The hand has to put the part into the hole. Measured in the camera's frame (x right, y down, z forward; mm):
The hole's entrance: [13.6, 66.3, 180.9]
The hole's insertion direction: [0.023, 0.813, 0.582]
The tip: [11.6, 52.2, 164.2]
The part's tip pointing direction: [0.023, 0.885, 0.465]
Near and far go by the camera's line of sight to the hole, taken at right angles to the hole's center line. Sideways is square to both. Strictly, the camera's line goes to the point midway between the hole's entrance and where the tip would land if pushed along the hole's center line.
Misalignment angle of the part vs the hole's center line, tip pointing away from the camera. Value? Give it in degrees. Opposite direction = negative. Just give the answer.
-8
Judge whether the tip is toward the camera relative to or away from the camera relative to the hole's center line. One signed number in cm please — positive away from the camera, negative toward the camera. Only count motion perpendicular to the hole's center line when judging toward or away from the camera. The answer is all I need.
-0.54
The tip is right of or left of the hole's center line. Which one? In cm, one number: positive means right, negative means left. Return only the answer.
-0.11
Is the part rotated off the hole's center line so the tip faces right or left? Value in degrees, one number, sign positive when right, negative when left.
1
